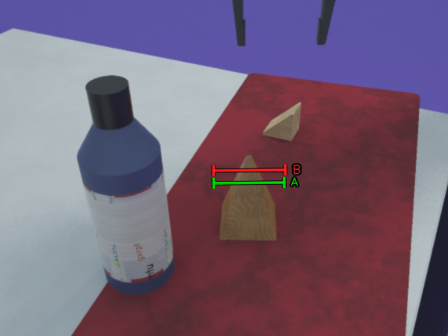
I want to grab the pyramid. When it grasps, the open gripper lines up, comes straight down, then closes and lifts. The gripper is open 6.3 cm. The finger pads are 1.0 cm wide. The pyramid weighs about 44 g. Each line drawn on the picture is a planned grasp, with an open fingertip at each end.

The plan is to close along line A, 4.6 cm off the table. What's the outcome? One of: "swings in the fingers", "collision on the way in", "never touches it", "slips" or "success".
success
